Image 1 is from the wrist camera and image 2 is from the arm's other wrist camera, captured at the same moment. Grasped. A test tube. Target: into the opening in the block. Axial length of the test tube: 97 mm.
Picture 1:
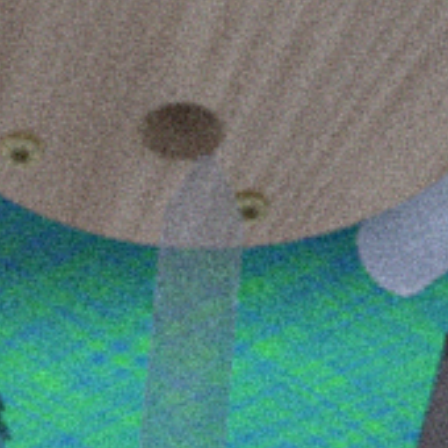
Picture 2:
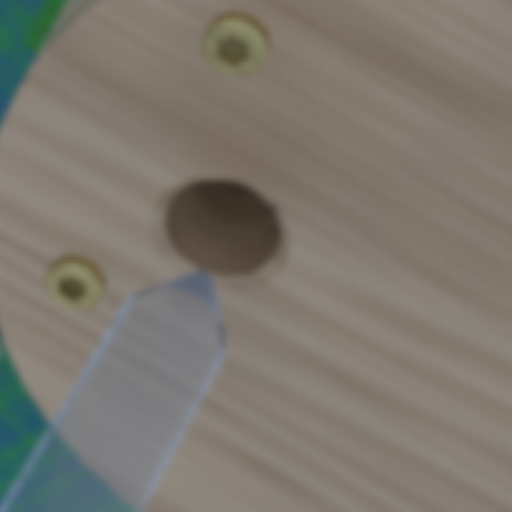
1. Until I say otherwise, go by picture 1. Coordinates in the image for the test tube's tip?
x=208, y=159

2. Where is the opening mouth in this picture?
x=182, y=139

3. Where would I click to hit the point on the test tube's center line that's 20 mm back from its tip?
x=193, y=327

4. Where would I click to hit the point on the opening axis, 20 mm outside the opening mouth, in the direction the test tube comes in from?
x=179, y=296

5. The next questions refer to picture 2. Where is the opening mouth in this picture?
x=219, y=235

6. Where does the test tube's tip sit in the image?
x=201, y=282

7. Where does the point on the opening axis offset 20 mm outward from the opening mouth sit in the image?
x=151, y=406

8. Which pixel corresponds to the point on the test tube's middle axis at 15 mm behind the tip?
x=137, y=395

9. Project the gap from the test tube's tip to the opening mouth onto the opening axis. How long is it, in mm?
2 mm

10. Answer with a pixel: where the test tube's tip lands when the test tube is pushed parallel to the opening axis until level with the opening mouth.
x=209, y=262

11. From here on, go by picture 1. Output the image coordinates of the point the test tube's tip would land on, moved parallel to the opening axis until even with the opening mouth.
x=208, y=141

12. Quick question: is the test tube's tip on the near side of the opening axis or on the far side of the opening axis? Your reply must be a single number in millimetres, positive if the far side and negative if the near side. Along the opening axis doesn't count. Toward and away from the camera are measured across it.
0

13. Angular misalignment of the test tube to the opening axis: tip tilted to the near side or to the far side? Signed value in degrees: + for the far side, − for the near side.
-4

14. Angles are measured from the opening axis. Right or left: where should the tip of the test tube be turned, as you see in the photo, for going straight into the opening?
left

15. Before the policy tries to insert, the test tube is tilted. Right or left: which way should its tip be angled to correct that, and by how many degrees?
Left, 4 degrees

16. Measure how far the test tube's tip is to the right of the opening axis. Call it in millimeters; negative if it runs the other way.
+3

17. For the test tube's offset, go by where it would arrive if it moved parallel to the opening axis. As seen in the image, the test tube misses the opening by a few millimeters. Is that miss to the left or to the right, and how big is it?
To the right, 3 mm

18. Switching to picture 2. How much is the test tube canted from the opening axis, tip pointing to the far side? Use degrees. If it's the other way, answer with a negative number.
+3
